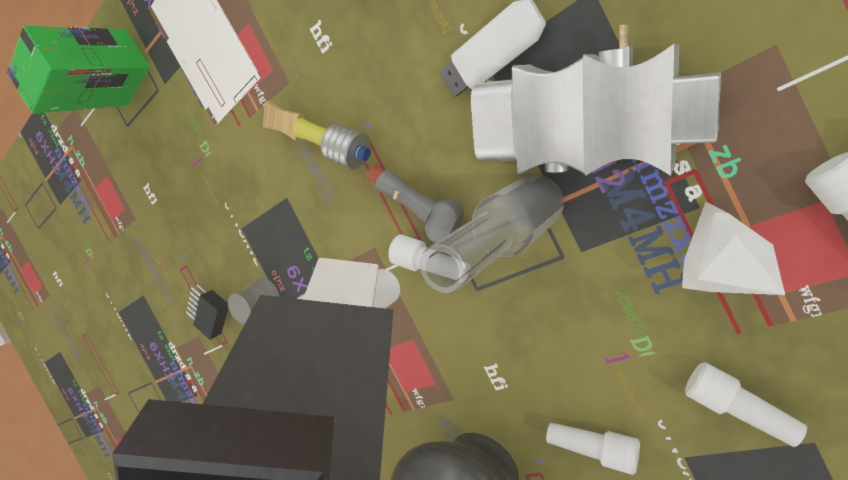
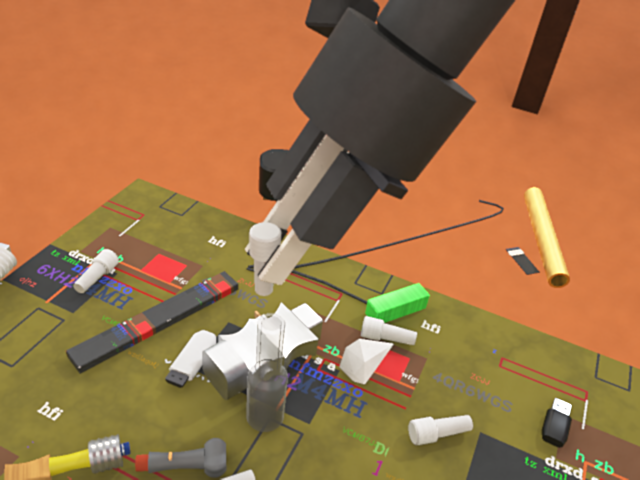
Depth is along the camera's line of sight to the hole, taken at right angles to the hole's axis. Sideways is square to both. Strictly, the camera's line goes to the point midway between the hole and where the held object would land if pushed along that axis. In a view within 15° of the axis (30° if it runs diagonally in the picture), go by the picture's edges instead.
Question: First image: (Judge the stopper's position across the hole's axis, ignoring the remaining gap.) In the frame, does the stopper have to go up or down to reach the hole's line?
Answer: It has to go down in the frame.
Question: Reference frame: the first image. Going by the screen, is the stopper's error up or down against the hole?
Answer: The error is up on the screen.
